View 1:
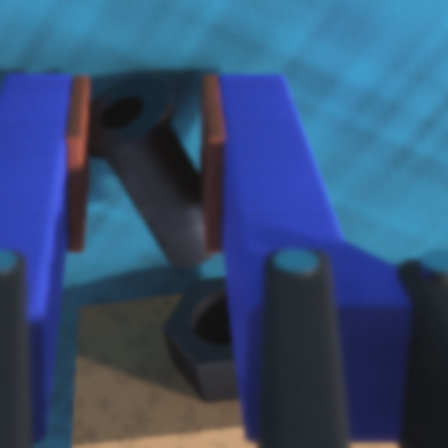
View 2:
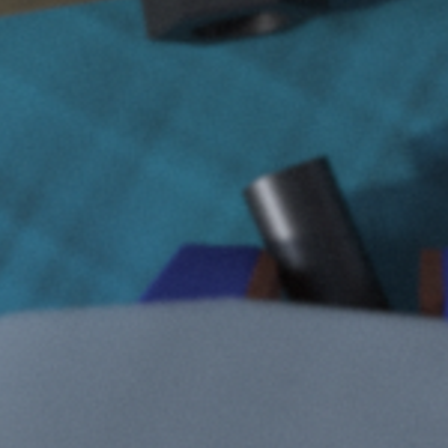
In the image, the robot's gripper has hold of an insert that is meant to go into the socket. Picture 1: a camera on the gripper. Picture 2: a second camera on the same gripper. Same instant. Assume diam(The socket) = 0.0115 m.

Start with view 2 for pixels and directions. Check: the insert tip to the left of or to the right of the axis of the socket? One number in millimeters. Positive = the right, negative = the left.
+2.1
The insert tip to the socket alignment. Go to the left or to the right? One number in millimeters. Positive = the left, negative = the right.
+2.1
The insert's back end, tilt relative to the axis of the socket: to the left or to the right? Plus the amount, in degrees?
Right, 13°
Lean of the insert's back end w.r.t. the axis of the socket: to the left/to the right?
Right
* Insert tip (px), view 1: (196,240)
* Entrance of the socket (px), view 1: (227,317)
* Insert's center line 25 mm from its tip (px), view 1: (127,122)
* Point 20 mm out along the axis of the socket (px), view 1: (207,228)
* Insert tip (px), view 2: (284,174)
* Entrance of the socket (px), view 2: (239,26)
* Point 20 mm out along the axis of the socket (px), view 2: (269,198)
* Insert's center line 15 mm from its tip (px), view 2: (335,294)
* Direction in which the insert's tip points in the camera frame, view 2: [-0.39, -0.92, 0.00]
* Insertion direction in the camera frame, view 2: [-0.17, -0.98, 0.02]
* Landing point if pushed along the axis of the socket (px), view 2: (258,23)
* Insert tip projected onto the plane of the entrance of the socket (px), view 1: (214,317)
